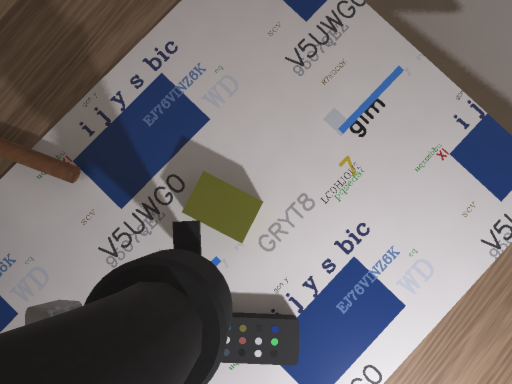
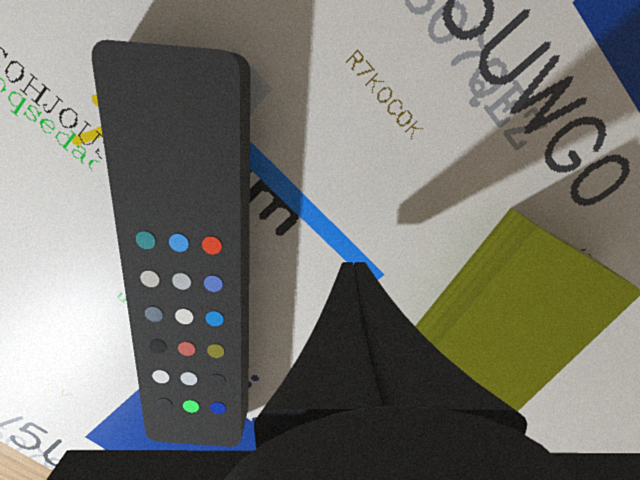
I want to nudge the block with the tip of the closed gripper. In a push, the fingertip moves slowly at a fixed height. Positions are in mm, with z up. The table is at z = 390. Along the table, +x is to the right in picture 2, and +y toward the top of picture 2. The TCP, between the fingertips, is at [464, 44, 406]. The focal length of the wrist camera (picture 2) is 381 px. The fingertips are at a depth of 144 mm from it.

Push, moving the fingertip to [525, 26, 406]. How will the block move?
It slides along with almost no turn.

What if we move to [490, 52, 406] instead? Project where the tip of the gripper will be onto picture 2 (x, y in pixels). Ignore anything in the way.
[423, 251]

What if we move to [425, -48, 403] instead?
[265, 435]
